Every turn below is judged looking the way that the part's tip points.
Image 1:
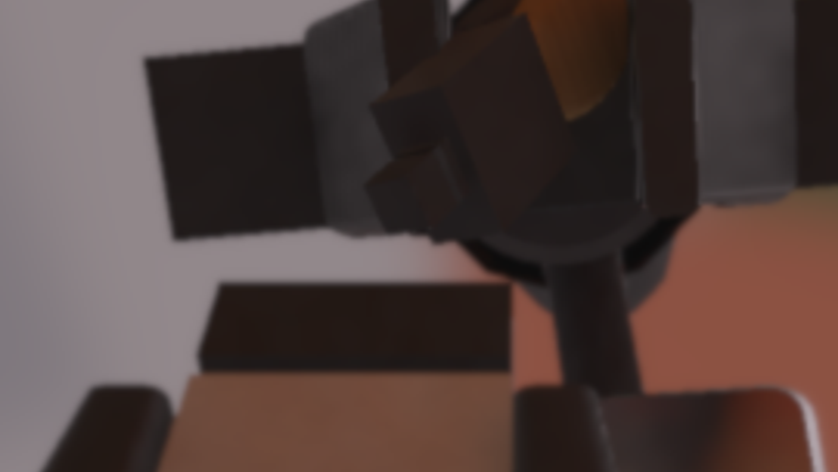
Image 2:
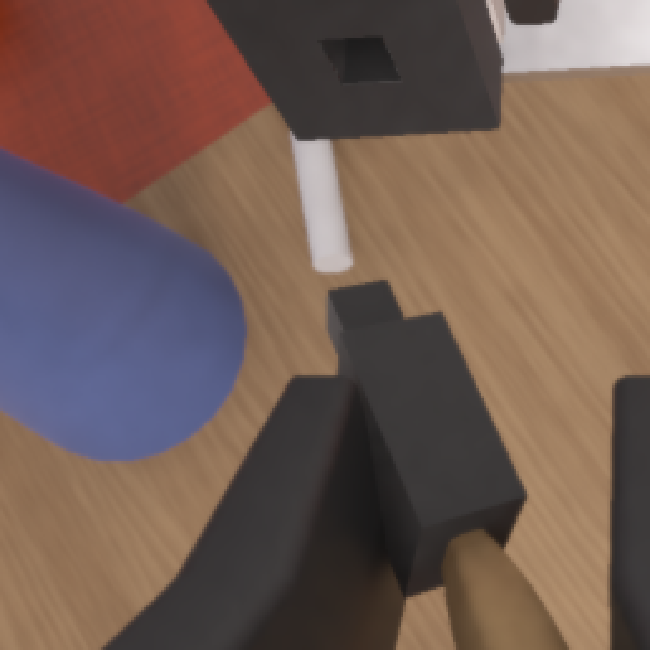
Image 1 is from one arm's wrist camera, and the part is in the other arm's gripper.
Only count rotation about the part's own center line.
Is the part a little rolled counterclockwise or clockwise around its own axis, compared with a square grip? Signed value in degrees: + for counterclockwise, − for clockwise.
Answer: -18
